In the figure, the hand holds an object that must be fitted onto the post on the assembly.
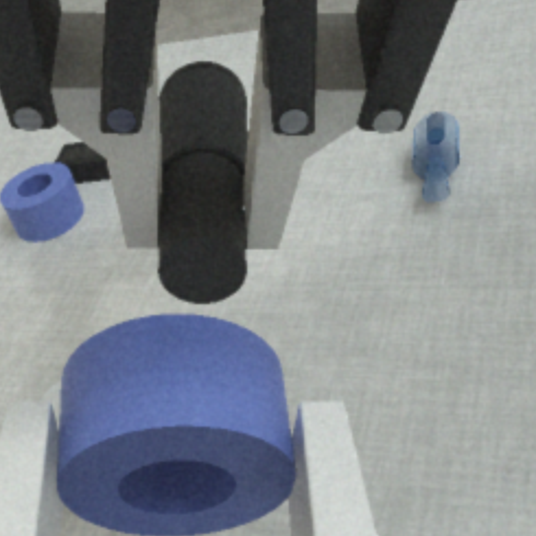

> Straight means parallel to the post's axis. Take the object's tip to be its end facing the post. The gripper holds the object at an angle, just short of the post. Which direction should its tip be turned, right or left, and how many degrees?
Right, 3 degrees
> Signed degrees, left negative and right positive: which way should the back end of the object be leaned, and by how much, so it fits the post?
-3°
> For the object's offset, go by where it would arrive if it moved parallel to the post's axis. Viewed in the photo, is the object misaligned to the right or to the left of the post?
Left
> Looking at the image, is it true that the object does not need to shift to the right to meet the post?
No
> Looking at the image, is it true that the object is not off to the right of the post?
Yes
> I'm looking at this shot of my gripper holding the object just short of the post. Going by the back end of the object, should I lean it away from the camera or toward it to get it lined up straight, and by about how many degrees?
Toward the camera, 2°
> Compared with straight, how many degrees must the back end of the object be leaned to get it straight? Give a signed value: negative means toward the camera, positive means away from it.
-2°
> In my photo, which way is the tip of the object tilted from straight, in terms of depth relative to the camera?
Toward the camera
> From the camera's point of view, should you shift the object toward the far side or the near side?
The far side
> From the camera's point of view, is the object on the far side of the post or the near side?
The near side
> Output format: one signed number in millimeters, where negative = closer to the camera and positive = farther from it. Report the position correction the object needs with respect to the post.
2.5
